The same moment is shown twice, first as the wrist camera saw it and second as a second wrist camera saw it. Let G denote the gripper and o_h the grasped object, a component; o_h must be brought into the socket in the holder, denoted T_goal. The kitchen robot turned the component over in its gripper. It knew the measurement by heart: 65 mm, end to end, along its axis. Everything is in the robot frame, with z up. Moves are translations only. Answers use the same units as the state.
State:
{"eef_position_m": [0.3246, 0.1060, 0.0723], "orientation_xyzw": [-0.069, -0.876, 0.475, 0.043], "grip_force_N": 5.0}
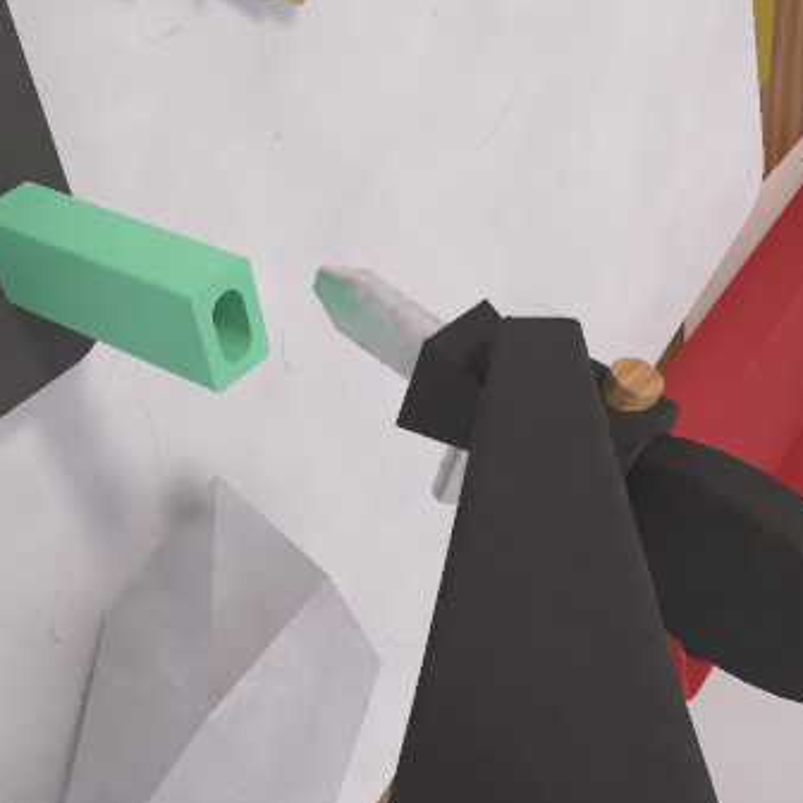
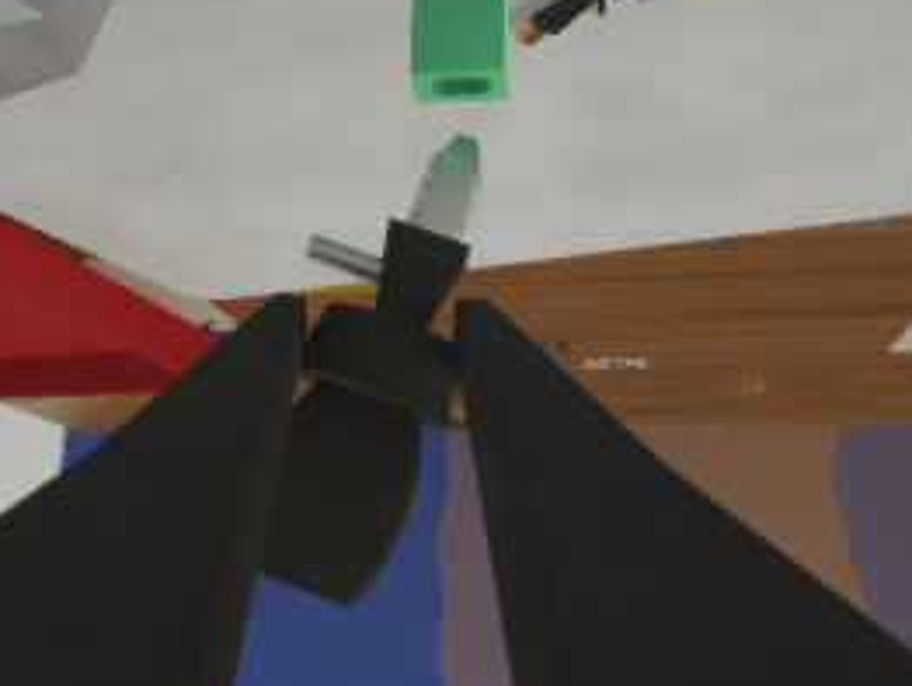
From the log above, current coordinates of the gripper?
[0.3246, 0.1060, 0.0723]

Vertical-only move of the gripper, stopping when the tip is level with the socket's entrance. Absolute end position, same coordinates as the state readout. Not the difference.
[0.3246, 0.1060, 0.0699]
